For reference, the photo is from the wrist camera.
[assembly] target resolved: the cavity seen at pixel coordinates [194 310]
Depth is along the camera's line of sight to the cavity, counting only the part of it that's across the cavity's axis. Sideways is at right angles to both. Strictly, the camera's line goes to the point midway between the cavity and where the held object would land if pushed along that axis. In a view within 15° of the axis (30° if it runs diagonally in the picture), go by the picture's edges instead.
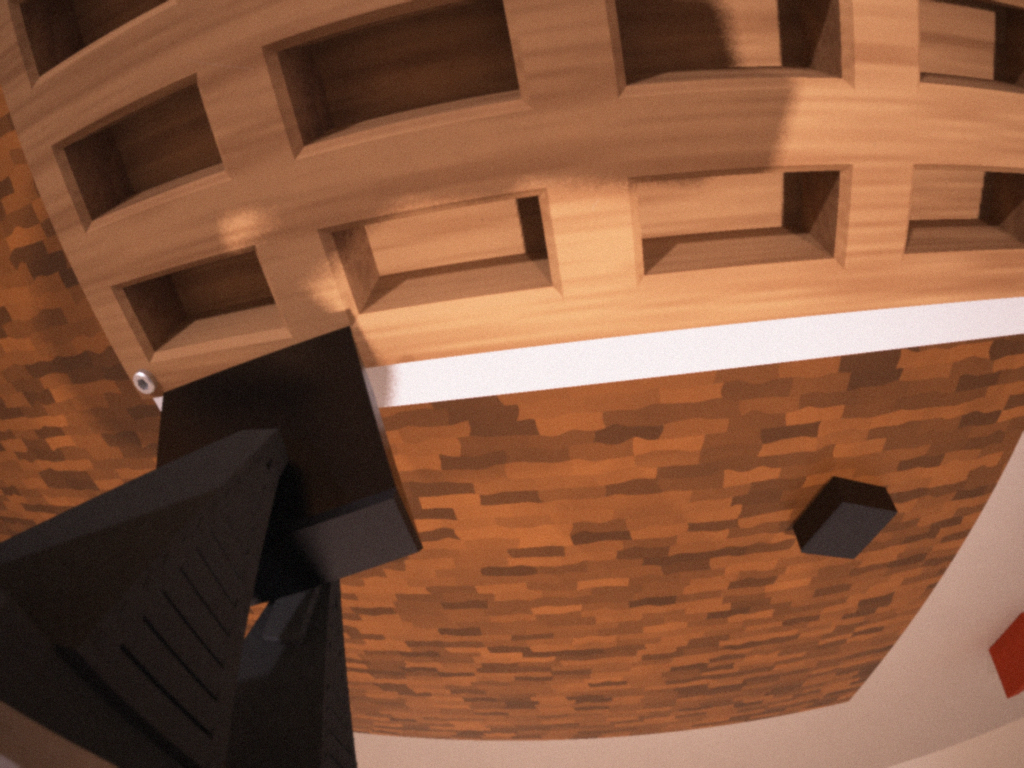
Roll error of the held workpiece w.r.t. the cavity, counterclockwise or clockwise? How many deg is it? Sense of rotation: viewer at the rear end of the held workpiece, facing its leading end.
Clockwise, 3 deg
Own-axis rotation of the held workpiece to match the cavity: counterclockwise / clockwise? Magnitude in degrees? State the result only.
Counterclockwise, 3 deg
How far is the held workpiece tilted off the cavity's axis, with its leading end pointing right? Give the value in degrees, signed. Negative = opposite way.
-21
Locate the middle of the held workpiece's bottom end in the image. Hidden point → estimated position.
(269, 388)
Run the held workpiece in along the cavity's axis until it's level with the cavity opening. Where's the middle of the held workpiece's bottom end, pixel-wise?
(295, 345)
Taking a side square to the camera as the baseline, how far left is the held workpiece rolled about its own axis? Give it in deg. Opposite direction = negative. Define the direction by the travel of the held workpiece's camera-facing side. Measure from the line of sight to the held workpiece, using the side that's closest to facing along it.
18
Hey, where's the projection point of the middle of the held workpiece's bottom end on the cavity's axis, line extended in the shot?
(160, 348)
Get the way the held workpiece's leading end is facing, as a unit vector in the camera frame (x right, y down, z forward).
[-0.36, -0.64, 0.68]
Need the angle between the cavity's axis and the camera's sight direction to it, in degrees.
44 deg
